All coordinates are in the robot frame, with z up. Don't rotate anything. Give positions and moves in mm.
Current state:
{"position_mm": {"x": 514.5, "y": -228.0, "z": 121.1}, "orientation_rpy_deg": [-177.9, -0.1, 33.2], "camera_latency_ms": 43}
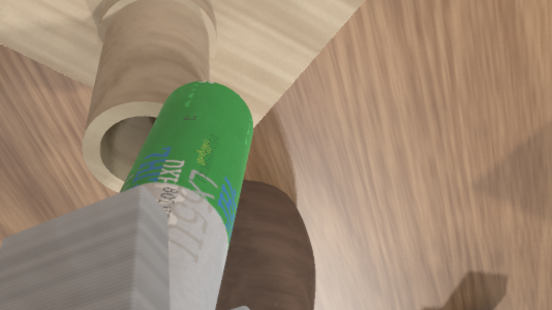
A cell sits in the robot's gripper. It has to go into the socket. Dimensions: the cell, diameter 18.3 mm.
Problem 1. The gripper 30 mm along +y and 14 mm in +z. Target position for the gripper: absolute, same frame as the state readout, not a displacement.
{"x": 514.5, "y": -198.0, "z": 135.1}
